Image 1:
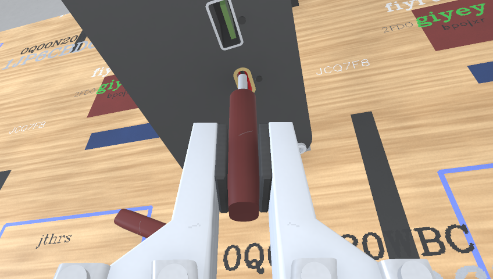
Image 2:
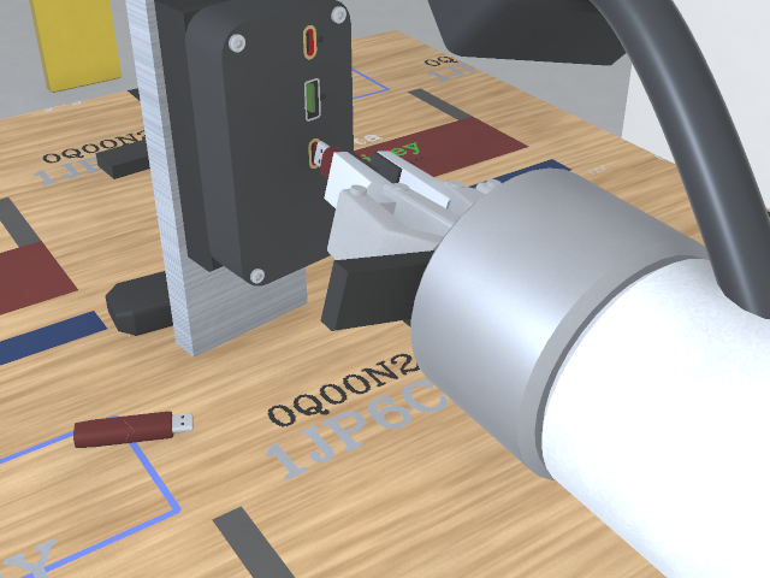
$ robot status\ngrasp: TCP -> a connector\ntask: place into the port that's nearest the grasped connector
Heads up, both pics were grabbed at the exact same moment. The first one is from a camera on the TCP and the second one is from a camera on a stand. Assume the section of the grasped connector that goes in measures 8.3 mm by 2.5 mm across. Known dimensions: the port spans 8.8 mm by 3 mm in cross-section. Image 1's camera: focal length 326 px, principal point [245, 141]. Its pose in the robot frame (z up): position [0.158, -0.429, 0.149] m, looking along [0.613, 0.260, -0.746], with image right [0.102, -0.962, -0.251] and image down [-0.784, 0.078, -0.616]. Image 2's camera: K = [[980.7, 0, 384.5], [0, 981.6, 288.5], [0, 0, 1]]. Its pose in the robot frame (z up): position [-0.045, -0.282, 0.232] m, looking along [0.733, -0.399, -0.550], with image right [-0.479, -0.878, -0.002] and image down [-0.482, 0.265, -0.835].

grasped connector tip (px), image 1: [242, 84]
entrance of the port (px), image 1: [244, 82]
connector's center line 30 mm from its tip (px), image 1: [243, 172]
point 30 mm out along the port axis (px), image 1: [260, 162]
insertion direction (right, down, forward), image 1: [-0.12, -0.74, 0.66]
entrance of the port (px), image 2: [314, 153]
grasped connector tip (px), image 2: [318, 152]
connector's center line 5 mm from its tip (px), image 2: [326, 158]
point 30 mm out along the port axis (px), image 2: [373, 184]
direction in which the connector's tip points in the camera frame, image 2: [-0.57, -0.47, 0.67]
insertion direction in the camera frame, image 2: [-0.67, -0.41, 0.62]
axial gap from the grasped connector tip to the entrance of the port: 3 mm
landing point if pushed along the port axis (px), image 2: [313, 149]
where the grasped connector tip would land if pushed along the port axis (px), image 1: [241, 78]

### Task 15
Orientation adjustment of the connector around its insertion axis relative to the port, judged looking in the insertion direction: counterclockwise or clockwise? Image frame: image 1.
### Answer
counterclockwise

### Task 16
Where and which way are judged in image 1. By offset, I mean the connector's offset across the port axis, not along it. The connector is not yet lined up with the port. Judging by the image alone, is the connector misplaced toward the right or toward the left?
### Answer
Toward the left

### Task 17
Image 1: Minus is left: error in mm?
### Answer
-1 mm

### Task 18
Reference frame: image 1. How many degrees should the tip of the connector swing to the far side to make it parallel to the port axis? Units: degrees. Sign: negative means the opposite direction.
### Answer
2

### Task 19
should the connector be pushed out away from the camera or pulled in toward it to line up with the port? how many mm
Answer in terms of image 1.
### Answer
pushed out away from the camera, 2 mm

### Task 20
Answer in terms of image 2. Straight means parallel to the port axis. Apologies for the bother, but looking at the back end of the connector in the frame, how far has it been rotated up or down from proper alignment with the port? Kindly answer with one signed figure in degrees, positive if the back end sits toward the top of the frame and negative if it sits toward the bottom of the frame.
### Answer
-6°

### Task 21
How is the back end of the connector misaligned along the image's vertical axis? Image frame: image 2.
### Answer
Tilted down
